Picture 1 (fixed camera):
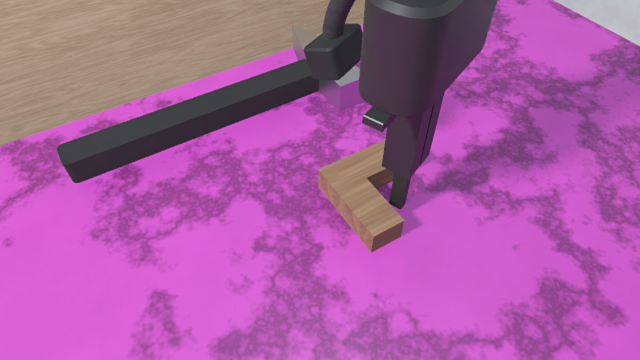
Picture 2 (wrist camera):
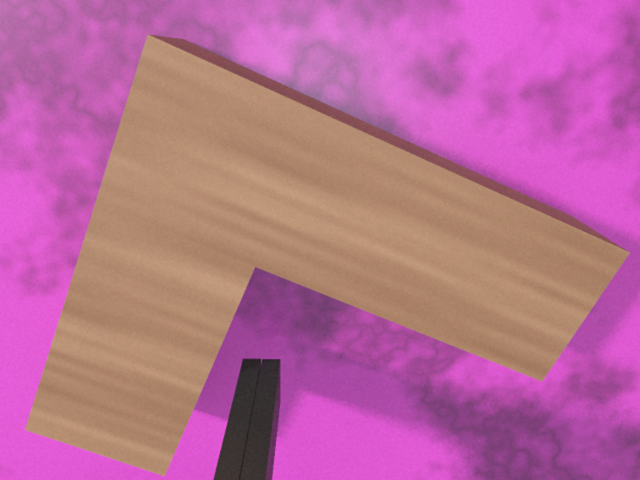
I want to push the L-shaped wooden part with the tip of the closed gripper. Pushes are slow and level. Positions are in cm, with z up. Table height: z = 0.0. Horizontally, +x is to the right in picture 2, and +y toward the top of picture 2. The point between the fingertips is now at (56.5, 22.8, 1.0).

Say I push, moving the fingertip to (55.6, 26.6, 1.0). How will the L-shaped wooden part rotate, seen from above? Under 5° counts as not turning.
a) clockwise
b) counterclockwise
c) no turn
a
